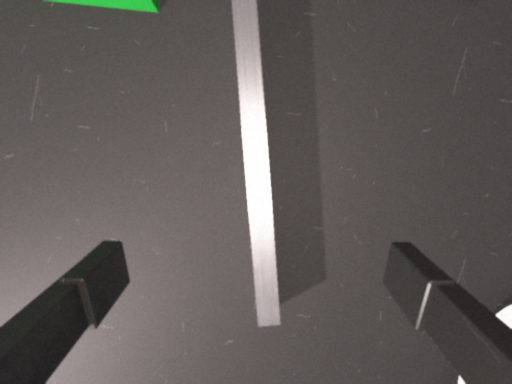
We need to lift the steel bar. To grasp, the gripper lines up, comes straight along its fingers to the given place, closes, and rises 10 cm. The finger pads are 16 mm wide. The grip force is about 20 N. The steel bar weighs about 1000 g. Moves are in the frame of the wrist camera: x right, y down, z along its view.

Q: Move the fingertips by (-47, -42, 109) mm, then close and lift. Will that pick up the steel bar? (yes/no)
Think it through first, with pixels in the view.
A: Open fingertips: (138, 173) and (259, 174)
Their height above the table: 17 mm
Way in: a finger hits the steel bar at (267, 190).
Answer: no

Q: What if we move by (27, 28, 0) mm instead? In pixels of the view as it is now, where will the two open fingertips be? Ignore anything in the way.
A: (195, 335) and (454, 337)

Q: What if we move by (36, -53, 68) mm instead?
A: (234, 152) and (386, 153)

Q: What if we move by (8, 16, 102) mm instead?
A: (204, 246) and (329, 246)

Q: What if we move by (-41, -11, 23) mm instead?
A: (67, 226) and (274, 227)

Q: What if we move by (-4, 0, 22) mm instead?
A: (142, 249) and (353, 250)

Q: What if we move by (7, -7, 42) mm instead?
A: (178, 228) and (358, 229)

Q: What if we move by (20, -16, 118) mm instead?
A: (221, 204) and (337, 205)
